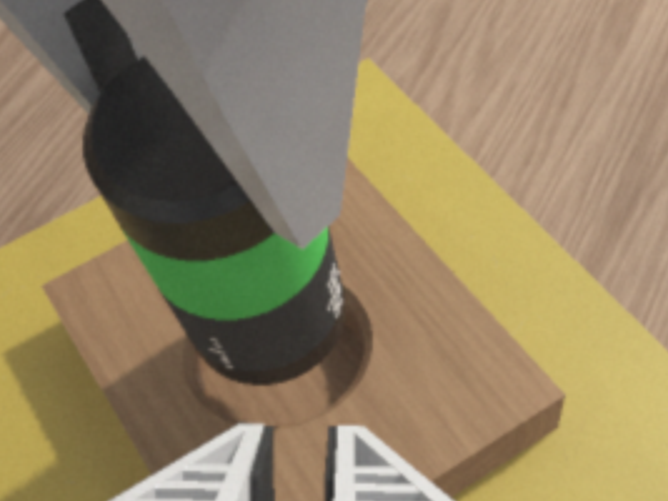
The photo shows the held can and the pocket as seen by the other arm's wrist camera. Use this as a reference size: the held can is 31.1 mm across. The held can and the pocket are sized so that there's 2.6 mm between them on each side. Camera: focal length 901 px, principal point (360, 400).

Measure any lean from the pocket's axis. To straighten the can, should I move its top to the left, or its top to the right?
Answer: Top to the right

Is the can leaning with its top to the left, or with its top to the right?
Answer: Top to the left

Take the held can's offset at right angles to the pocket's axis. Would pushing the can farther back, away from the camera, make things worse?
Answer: No

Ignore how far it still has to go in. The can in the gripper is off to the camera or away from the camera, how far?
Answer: To the camera, 1.2 mm.

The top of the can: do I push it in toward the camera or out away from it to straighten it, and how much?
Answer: Out away from the camera, 6.9 degrees

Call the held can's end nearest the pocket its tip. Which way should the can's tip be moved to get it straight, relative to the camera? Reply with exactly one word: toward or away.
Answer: toward
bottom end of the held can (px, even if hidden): (269, 317)
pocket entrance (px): (277, 344)
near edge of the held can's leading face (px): (287, 376)
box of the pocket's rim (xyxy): [192, 275, 363, 420]
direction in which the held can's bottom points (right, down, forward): [0.10, 0.38, 0.92]
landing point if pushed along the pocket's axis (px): (278, 348)
